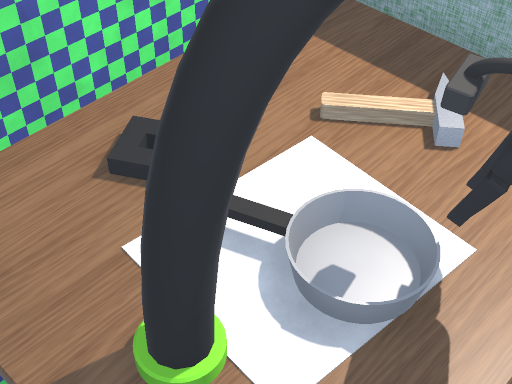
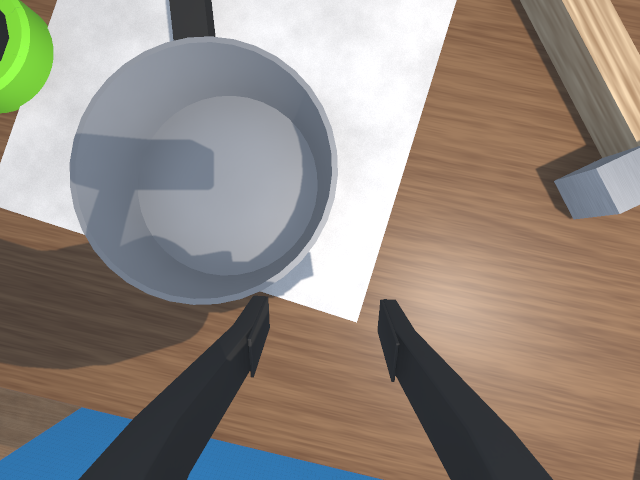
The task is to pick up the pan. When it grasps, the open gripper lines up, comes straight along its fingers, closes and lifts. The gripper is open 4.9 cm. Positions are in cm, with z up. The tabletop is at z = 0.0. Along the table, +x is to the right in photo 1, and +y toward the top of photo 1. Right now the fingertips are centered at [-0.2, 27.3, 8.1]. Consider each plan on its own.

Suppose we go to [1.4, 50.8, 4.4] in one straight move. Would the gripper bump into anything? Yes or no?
No

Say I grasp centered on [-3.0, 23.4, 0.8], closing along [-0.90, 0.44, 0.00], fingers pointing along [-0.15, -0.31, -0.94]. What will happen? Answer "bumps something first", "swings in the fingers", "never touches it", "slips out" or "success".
swings in the fingers

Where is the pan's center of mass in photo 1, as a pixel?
[353, 258]
